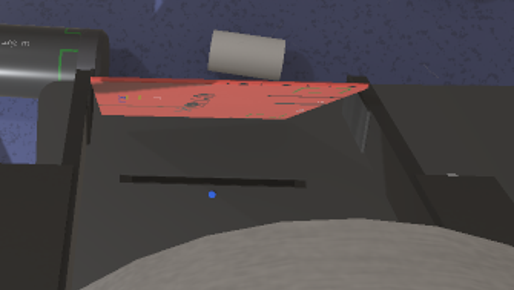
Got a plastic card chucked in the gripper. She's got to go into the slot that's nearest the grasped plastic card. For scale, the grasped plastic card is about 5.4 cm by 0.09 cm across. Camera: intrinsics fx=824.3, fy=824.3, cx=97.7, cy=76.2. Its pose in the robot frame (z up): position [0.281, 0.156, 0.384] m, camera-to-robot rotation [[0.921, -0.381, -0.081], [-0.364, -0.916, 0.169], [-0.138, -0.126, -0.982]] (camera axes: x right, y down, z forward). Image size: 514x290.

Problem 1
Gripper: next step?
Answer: Tilt the plastic card's back end 6.3° to the left, pivoting on its tip. Move the plastic card 5.5 mm to the right and 19.2 mm toward the bottom of the picture. Then guide it straight in.

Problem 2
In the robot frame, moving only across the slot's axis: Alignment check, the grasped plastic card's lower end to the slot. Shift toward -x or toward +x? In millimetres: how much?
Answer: -x, 2.0 mm

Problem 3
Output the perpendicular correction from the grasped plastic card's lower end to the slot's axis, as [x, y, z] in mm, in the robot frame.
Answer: [-2.0, -19.9, 0.0]

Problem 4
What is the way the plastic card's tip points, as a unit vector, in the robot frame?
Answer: [-0.10, 0.04, -0.99]

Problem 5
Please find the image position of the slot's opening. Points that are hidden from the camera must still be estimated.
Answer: [212, 180]

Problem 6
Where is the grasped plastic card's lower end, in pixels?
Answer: [192, 115]

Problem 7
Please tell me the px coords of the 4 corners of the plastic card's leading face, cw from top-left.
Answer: [106, 112], [278, 116], [278, 119], [106, 115]

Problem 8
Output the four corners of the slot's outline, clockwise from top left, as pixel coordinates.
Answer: [122, 175], [304, 180], [304, 186], [122, 181]

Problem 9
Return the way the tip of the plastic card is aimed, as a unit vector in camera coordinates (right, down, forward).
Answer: [0.03, 0.12, 0.99]

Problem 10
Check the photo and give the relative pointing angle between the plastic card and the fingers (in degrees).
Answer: 32.1°

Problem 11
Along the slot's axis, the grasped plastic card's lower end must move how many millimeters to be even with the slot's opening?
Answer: Unclear from nearly end-on: about 0 to 16 mm. A look from the side would settle it.

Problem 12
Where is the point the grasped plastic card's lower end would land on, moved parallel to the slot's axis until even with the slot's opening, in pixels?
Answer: [192, 117]

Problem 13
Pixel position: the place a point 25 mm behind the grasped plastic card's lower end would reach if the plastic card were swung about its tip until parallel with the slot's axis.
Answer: [189, 108]
